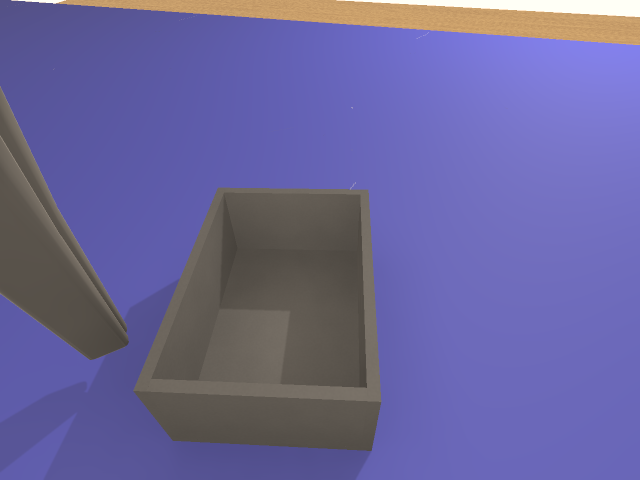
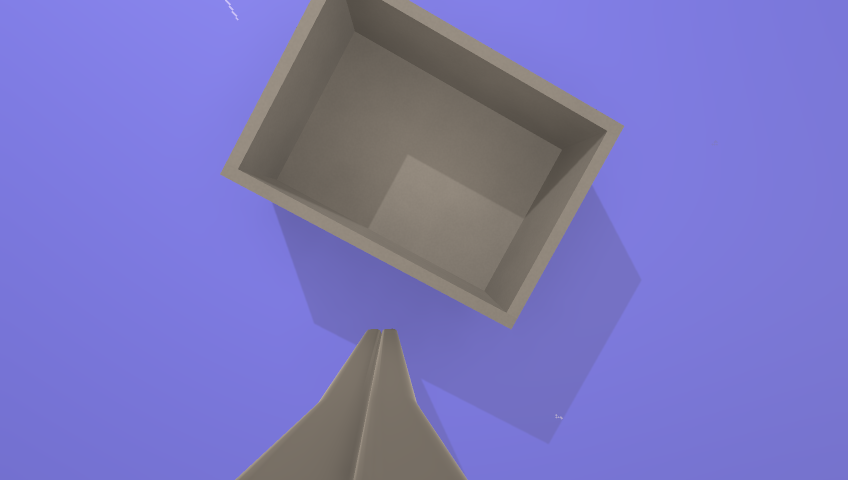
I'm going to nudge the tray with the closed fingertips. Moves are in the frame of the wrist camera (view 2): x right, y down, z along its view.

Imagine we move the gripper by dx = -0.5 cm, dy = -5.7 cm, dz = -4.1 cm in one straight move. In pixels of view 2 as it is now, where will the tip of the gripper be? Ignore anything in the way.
[350, 184]

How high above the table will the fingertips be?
5.1 cm

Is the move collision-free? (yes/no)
no
